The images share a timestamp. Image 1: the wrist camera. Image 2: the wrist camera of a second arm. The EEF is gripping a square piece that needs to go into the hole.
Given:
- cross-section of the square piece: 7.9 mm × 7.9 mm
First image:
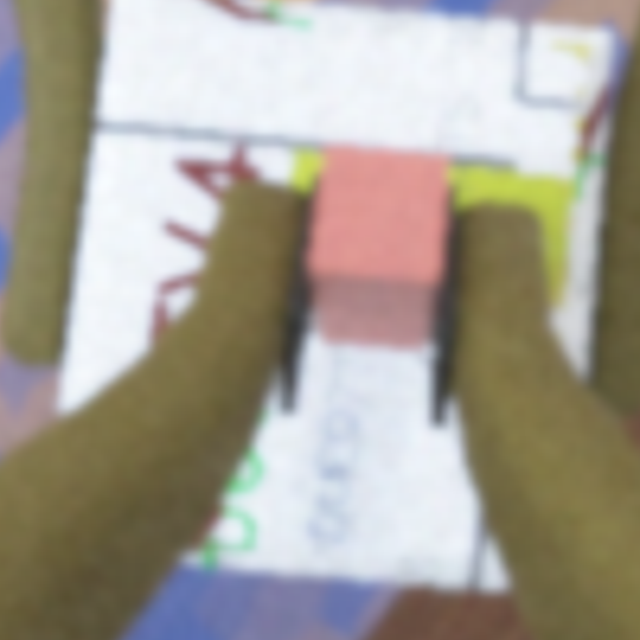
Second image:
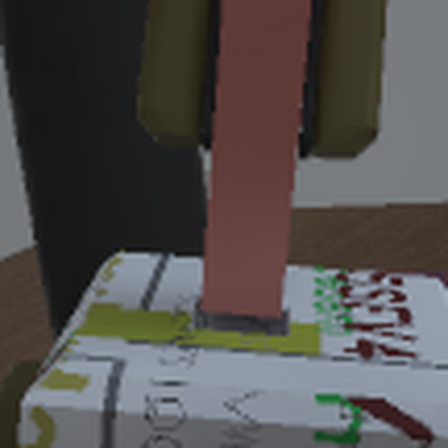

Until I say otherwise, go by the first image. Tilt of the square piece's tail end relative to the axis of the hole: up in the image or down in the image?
Up
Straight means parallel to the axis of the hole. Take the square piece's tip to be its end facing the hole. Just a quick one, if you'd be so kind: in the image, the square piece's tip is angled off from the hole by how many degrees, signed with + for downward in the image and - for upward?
+10.6°
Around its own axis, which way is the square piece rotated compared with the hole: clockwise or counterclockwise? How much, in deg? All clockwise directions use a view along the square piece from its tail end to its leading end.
0.0°
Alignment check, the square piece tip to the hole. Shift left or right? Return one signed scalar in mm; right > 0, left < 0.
0
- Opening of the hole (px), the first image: (378, 278)
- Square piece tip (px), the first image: (377, 296)
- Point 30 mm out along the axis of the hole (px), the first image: (376, 292)
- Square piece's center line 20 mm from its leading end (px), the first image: (379, 252)
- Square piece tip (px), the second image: (243, 296)
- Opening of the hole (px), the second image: (241, 317)
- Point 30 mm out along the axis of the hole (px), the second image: (266, 18)
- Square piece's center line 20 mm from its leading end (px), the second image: (259, 109)
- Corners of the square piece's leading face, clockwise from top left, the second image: (207, 275), (283, 281), (281, 318), (200, 311)
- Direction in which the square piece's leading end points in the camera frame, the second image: [-0.10, 0.93, 0.34]
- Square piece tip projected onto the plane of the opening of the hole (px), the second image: (241, 313)
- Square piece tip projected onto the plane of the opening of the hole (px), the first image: (377, 295)
